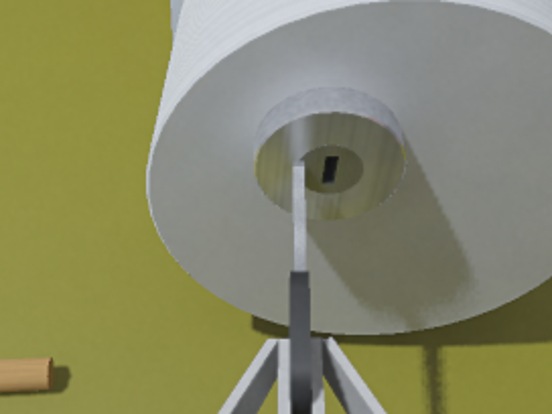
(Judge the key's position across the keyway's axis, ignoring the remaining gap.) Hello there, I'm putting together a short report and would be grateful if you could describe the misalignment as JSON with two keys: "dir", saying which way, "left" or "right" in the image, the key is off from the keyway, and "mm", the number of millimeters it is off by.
{"dir": "left", "mm": 5.8}

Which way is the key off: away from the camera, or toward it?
toward

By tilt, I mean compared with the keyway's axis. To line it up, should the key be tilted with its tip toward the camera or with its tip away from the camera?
Tilt it 7.5° with its tip away from the camera.

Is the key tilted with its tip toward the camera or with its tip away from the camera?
It's tilted 7.5° with its tip toward the camera.
